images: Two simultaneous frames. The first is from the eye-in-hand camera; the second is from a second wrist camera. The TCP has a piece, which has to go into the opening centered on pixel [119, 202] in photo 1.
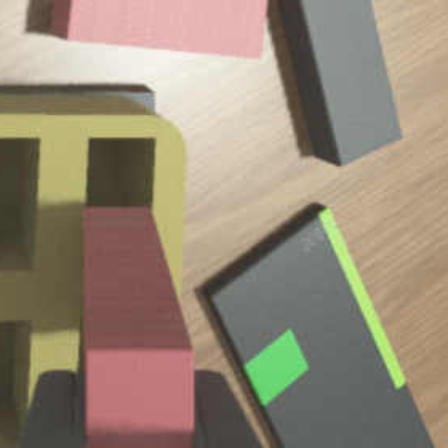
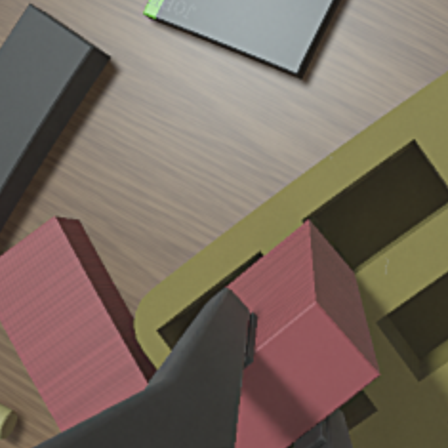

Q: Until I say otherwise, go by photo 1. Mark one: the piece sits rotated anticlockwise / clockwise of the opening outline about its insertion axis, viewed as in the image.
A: anticlockwise
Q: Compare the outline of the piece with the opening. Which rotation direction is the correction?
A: Clockwise
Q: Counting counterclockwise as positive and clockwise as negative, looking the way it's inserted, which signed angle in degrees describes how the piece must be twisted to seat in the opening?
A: -3°
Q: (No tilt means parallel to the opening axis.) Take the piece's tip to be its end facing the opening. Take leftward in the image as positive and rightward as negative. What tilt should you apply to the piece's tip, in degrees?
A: 12°
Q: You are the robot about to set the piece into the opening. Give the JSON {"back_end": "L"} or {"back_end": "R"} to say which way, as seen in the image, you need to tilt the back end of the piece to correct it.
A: {"back_end": "R"}
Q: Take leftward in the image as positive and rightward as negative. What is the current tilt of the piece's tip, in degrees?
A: -12°
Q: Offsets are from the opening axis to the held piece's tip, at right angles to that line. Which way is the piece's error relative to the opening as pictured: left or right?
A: Left
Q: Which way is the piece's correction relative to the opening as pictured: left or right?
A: Right
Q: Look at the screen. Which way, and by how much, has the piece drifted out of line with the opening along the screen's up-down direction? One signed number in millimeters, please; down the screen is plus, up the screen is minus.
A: +15.2 mm
